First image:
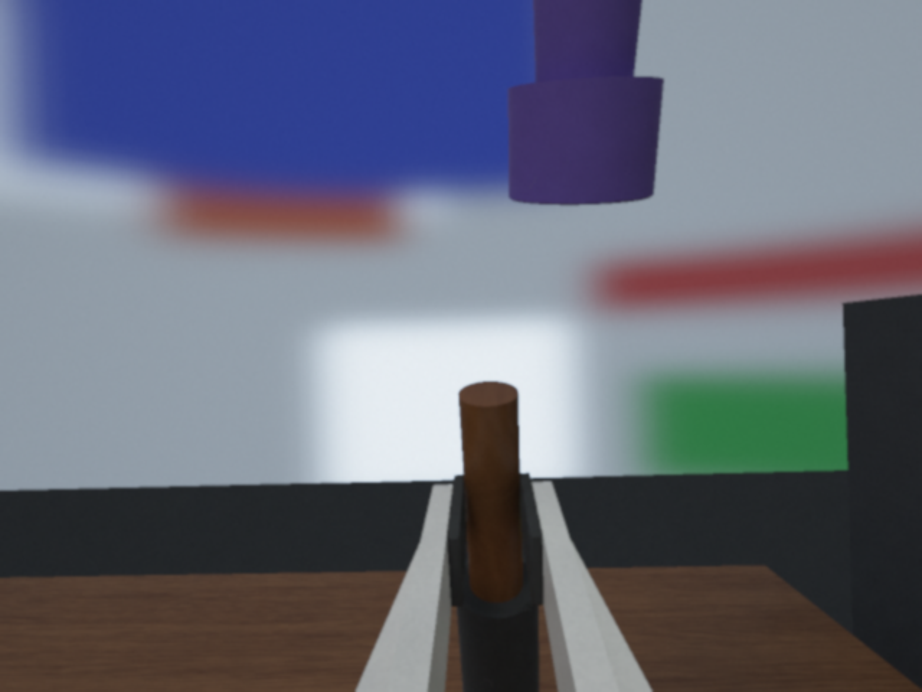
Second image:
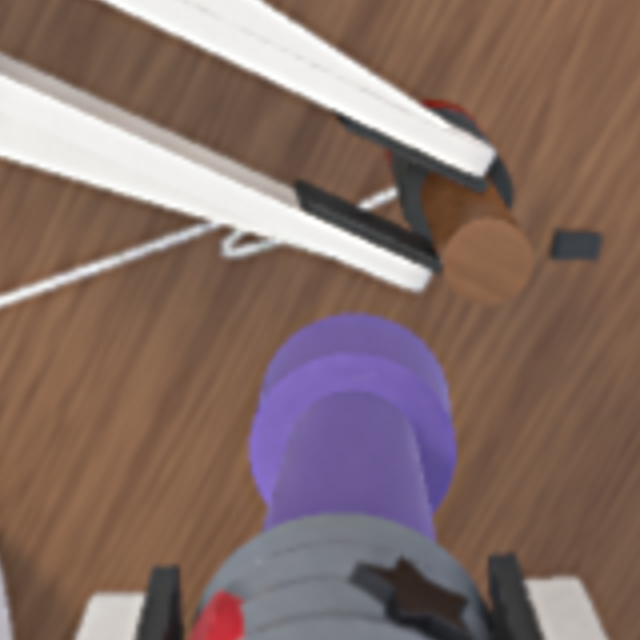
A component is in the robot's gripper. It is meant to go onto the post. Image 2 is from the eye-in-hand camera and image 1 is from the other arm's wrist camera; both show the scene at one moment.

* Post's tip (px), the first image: (488, 392)
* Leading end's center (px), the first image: (579, 196)
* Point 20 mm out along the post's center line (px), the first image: (484, 298)
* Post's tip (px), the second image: (488, 262)
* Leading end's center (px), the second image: (354, 403)
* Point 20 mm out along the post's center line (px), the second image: (505, 299)
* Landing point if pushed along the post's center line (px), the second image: (348, 312)
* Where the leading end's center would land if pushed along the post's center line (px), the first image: (575, 422)
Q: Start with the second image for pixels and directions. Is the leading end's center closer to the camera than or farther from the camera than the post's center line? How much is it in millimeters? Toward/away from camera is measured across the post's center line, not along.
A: Farther, 2.3 mm
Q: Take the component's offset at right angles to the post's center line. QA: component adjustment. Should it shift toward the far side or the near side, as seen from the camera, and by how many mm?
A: Near side, 2.3 mm
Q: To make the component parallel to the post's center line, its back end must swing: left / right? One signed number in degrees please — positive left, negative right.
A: -2
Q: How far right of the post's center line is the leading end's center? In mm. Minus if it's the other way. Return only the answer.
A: -20.7
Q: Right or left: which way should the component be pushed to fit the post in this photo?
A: It should be pushed to the right.
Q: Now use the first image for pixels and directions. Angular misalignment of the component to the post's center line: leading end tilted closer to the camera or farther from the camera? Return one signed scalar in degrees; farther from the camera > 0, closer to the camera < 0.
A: 2
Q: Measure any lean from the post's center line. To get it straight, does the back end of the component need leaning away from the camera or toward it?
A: Away from the camera
